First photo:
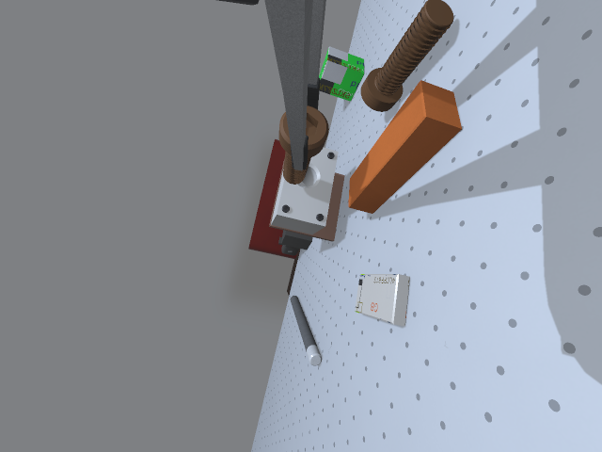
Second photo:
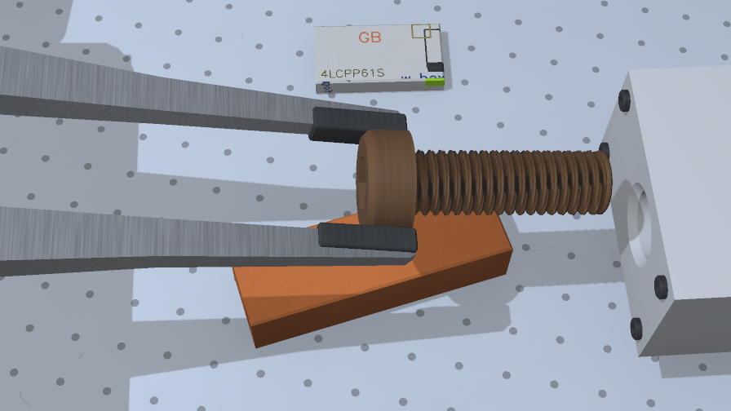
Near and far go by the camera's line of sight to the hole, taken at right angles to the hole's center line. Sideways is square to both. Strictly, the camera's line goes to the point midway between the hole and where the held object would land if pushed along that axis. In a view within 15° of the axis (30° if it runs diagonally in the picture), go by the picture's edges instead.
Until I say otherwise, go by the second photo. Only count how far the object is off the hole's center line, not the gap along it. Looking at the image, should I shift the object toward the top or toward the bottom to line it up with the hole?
Shift it toward the bottom of the image.
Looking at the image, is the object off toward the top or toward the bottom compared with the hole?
It's off toward the top of the image.
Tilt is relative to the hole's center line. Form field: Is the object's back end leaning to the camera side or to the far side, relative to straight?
The back end leans 6° to the camera side.
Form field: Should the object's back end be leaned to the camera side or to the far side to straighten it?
The back end should be leaned 6° to the far side.
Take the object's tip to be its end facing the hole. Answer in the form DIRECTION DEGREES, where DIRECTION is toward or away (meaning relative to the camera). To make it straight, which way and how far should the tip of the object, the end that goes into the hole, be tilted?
toward 6
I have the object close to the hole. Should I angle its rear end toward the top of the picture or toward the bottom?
Bottom
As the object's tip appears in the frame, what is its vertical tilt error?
Tip tilted down
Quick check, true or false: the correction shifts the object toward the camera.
False
